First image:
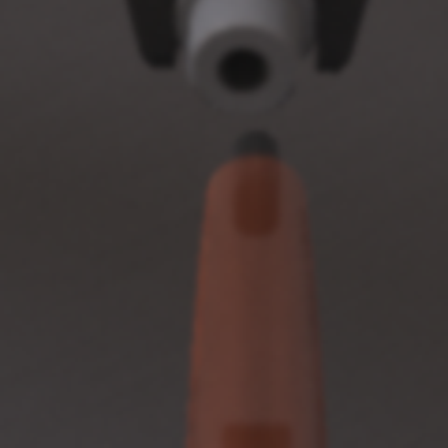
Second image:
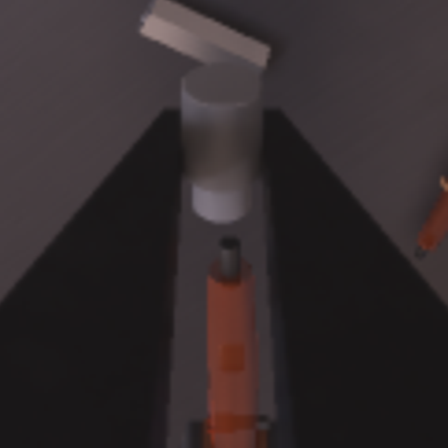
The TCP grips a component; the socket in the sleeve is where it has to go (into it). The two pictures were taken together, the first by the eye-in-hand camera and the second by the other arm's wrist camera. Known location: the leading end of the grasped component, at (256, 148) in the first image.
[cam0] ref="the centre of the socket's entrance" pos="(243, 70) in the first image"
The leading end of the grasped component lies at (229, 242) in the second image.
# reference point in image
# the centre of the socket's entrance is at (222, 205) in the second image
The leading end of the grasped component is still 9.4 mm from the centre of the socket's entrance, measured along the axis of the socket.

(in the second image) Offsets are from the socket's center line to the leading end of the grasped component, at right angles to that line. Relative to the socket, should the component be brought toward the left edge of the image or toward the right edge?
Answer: It should be brought toward the left edge.

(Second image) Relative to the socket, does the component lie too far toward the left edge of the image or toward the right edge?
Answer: It lies too far toward the right edge.

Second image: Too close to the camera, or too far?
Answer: Too far.

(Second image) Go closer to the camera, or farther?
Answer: Closer.
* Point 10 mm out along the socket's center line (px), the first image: (240, 138)
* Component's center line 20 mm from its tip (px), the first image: (256, 309)
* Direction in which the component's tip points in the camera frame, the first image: [-0.02, -0.66, 0.75]
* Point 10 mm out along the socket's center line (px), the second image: (222, 250)
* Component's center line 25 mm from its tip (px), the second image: (232, 342)
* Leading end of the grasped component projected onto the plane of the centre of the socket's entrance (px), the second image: (229, 200)
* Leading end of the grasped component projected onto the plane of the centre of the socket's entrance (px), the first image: (258, 84)
